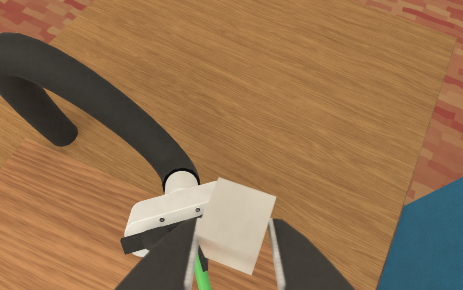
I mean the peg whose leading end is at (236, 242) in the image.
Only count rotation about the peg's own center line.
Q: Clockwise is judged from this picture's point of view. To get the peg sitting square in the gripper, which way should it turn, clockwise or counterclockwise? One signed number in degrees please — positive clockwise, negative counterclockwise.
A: -20

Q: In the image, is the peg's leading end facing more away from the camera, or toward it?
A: away
